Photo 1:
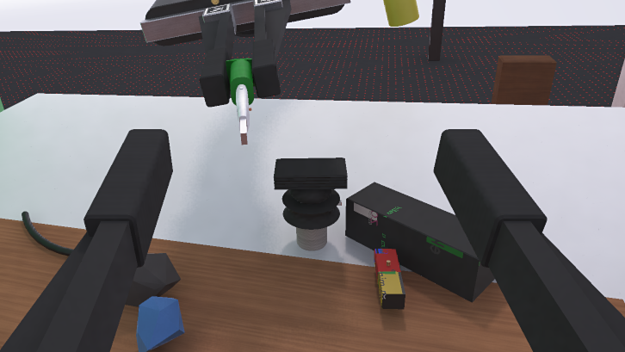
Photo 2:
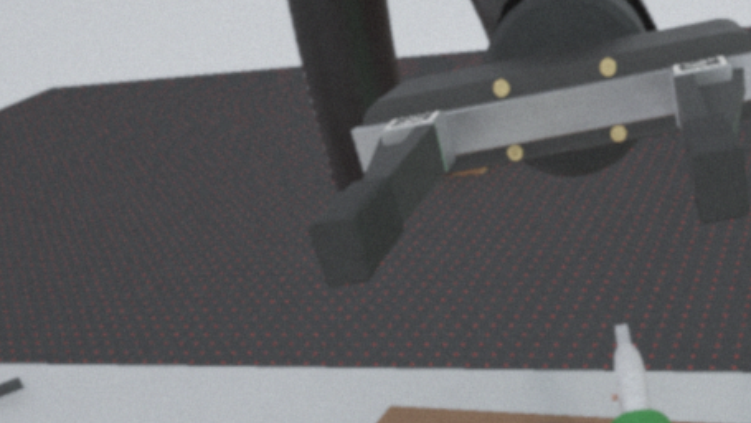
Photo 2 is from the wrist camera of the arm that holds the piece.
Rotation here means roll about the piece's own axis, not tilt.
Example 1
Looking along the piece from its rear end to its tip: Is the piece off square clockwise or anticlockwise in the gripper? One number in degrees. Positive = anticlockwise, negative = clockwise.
8
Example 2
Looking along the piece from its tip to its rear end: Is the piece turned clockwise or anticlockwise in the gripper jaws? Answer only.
Clockwise
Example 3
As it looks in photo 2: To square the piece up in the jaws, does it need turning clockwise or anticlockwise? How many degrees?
Clockwise, 8 degrees
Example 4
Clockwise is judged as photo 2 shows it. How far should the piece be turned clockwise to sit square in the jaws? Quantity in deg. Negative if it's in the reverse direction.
8
